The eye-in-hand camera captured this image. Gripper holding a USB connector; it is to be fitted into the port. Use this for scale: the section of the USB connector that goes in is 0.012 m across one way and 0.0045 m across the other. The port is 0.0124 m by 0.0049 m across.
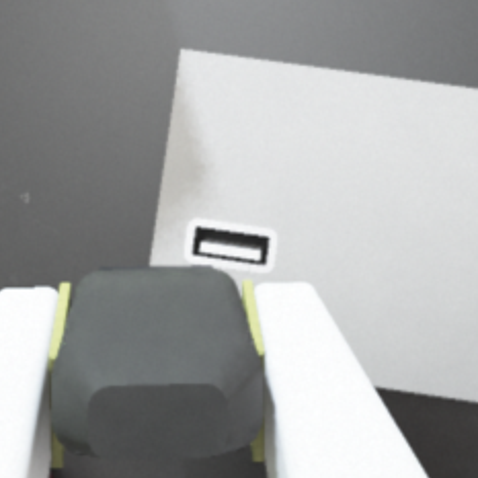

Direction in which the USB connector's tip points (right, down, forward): [-0.06, 0.01, 1.00]
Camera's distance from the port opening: 21.7 cm
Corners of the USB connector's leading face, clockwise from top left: (99, 266), (213, 264), (214, 307), (99, 309)
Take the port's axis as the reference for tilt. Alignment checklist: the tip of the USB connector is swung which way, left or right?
left
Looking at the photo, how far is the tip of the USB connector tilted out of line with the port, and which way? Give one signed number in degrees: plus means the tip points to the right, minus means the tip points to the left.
-6°
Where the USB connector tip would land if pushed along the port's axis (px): (207, 242)
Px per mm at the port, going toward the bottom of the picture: 6.3
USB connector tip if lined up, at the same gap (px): (193, 291)
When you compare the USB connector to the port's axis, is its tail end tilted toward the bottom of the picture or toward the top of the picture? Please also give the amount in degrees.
6 deg down
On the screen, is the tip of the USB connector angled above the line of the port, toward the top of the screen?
Yes
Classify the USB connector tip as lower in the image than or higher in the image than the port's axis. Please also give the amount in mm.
0.5 mm higher
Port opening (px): (230, 245)
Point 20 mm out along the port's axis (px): (223, 254)
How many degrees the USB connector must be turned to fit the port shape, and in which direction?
8° clockwise
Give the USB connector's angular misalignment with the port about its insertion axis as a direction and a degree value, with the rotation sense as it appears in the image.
anticlockwise 8 deg
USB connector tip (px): (156, 286)
